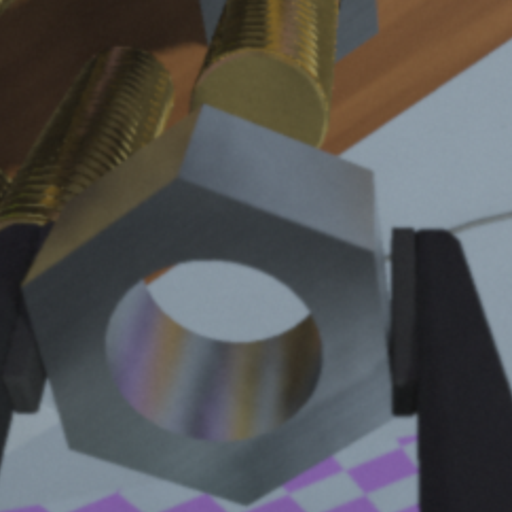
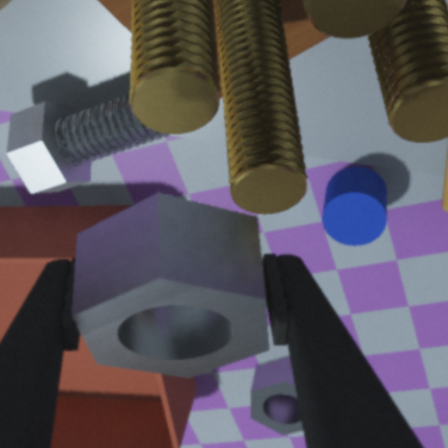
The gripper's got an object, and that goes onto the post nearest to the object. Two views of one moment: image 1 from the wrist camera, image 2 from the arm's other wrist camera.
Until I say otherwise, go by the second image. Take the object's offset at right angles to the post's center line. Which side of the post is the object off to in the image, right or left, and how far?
Left, 1.0 mm

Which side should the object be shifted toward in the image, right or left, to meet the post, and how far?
Right, 1.0 mm
